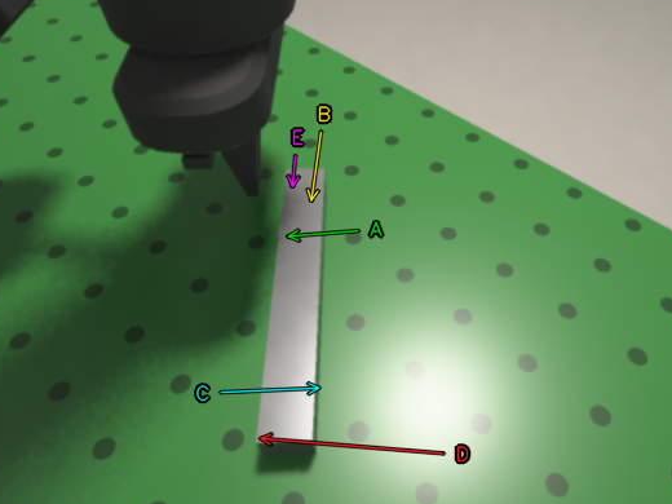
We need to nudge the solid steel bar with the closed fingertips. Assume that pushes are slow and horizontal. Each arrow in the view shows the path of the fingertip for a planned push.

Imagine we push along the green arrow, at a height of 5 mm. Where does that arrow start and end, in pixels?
From (358, 230) to (288, 236)

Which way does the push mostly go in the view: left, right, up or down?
left

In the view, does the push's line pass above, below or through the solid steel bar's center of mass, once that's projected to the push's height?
Above it

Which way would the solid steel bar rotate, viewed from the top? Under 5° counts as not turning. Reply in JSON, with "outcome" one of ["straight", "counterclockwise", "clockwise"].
{"outcome": "counterclockwise"}
